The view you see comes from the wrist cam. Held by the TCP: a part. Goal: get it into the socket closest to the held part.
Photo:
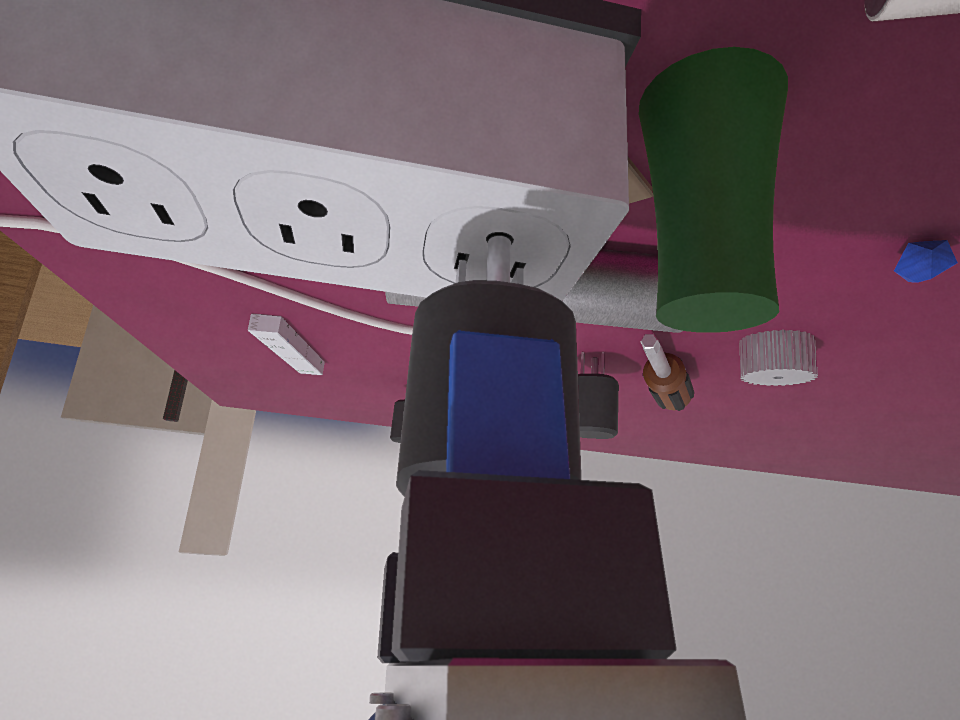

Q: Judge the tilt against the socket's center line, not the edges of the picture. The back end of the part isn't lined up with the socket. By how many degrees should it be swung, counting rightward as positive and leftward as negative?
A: -2°

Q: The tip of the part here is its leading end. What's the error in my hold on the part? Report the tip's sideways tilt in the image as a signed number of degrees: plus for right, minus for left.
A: -2°

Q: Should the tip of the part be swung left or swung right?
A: It should be swung right.

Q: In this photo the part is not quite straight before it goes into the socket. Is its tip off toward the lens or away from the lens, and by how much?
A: Away from the lens, 5°

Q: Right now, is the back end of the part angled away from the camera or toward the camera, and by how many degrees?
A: Toward the camera, 5 degrees
